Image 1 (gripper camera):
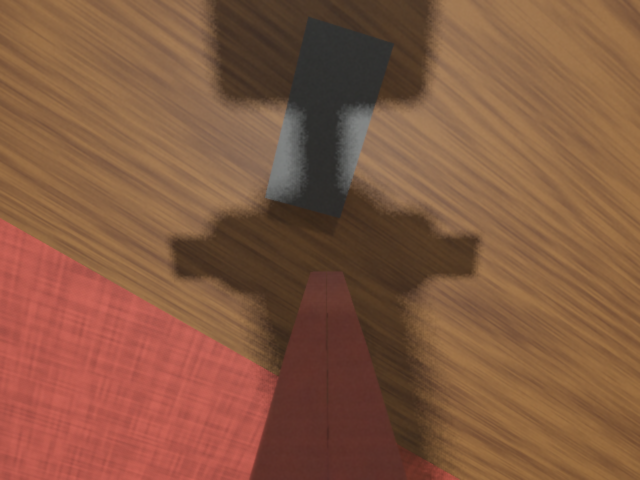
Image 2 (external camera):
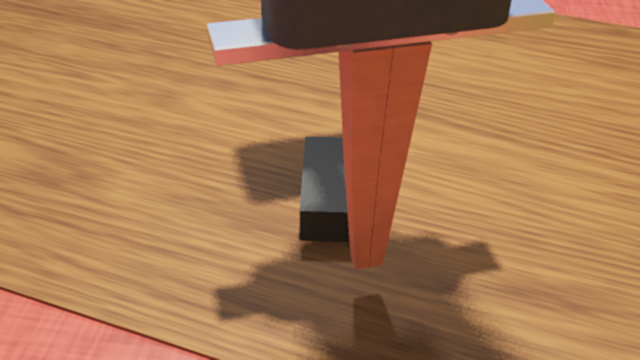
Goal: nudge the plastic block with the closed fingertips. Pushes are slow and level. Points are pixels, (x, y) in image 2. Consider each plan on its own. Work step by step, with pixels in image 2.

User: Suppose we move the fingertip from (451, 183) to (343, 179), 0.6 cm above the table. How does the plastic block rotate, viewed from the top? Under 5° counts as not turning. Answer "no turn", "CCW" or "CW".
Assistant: Center of mass: (330, 186)
Looking along the push, its line passes 0.9 cm right of the center of mass.
Pushing on the right turns it counterclockwise.
Answer: CCW

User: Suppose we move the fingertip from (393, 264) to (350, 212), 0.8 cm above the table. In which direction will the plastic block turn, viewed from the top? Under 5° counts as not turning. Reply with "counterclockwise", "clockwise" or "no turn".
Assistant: Center of mass: (330, 186)
The line of the push goes through the center of mass.
That leaves almost no lever to turn it.
Answer: no turn

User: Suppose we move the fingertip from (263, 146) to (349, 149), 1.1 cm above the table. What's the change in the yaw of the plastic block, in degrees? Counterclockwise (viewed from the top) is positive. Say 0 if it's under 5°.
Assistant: Center of mass: (330, 186)
Looking along the push, its line passes 2.6 cm left of the center of mass.
Pushing on the left turns it clockwise.
Answer: -39

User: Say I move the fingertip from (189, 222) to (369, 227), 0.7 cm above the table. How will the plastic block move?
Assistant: Center of mass: (330, 186)
Looking along the push, its line passes 2.6 cm right of the center of mass.
Pushing on the right turns it counterclockwise.
Answer: It slides, and turns counterclockwise by about 50° (seen from above).

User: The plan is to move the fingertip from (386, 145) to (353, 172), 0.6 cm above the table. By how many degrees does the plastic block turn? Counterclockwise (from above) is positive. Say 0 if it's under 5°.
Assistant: Center of mass: (330, 186)
The line of the push goes through the center of mass.
The fingertip meets that side 55° from head-on, so it slides along it, and the force ends up right of the center of mass.
That turns it counterclockwise.
Answer: 15
